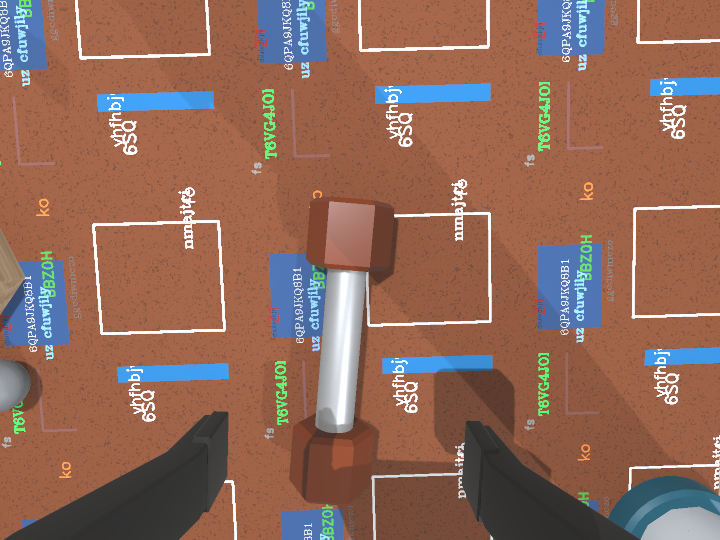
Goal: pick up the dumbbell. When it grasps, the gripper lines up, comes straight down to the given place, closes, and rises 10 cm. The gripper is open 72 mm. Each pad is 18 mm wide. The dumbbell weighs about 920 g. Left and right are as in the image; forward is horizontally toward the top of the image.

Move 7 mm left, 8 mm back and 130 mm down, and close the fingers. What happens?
The fingers miss it, and close on air.

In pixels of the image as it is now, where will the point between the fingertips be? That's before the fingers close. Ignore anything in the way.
(339, 359)

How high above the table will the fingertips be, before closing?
40 mm
